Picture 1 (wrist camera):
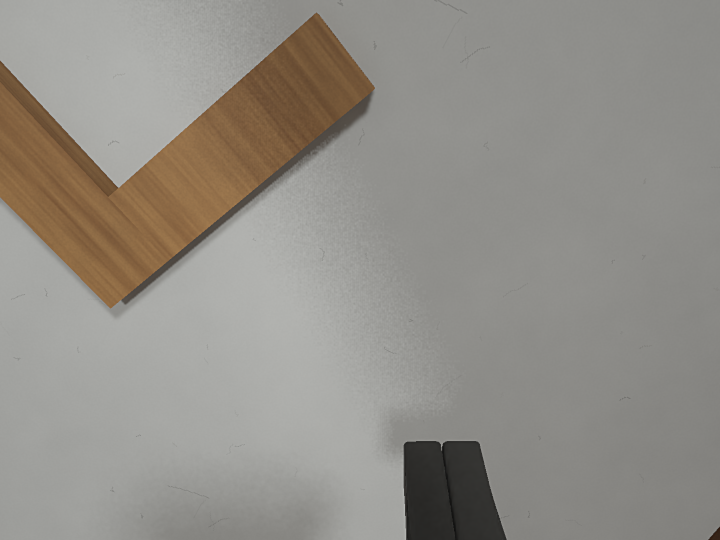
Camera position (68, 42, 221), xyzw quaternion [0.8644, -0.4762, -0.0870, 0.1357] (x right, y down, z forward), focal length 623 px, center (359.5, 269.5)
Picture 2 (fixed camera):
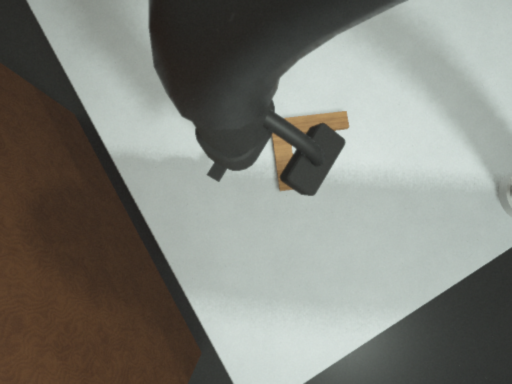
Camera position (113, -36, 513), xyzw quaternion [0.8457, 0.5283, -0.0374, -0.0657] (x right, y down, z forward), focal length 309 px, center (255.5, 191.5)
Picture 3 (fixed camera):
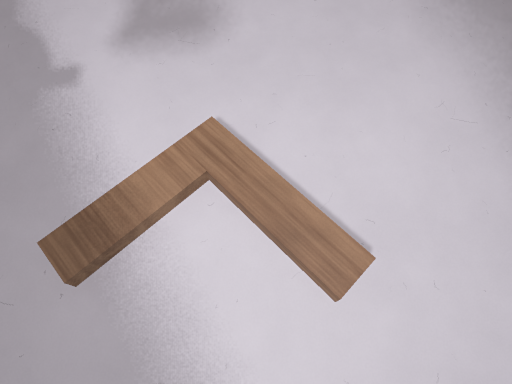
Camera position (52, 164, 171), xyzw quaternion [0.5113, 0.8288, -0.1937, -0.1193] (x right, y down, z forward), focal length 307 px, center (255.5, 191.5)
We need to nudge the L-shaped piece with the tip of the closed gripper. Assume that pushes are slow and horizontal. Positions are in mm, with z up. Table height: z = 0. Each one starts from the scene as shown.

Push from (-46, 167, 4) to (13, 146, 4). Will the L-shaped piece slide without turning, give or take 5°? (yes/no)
no

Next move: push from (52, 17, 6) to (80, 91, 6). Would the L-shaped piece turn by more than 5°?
Yes.

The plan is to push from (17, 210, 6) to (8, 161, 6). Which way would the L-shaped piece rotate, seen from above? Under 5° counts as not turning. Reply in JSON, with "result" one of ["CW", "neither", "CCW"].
{"result": "neither"}

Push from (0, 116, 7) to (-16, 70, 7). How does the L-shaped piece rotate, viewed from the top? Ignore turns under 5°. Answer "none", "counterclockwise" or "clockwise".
none

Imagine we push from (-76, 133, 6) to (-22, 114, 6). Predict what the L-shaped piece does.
It slides along with almost no turn.

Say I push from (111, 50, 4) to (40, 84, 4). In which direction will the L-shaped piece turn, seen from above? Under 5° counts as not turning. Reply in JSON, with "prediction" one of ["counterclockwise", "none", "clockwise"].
{"prediction": "none"}

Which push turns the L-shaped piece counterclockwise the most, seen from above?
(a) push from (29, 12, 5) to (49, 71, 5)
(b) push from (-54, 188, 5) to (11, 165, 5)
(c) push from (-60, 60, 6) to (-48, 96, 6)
(a)

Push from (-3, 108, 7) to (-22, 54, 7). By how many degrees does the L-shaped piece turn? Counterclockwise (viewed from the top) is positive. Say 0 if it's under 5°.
0

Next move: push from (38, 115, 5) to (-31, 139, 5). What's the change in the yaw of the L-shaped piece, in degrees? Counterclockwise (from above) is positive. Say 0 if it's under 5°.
17

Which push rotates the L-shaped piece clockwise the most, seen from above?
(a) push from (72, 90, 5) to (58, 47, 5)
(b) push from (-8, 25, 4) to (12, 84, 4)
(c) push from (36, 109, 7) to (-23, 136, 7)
(a)

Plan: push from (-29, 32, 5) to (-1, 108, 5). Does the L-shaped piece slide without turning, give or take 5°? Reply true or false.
true

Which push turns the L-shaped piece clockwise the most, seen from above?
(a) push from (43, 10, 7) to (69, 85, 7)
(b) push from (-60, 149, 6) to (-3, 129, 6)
(b)
